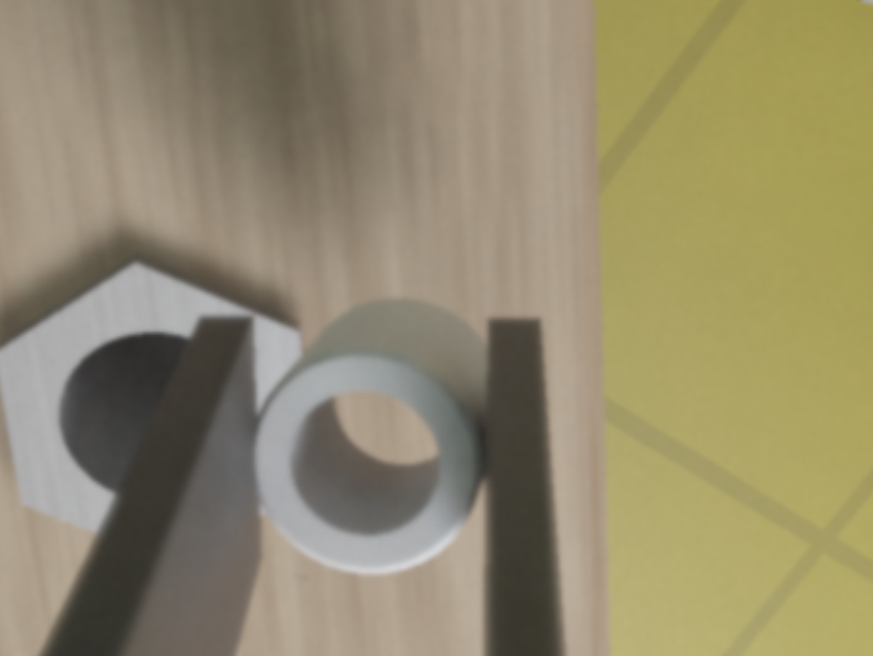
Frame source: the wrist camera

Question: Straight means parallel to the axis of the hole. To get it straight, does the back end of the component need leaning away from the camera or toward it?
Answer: Away from the camera

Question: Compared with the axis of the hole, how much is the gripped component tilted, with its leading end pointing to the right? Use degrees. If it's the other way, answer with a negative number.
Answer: 11

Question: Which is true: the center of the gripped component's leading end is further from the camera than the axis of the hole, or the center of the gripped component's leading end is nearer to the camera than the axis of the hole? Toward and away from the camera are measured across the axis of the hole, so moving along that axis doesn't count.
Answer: Nearer

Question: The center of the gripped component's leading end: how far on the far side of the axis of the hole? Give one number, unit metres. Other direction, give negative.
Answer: -0.0097
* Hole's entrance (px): (158, 419)
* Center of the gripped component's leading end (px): (401, 399)
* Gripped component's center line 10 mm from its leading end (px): (379, 437)
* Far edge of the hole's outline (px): (151, 503)
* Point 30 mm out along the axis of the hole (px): (109, 632)
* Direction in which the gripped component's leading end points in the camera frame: [0.08, -0.22, 0.97]
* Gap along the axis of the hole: 0.0108 m
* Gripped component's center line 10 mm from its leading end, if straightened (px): (402, 465)
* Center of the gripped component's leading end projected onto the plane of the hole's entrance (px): (399, 338)
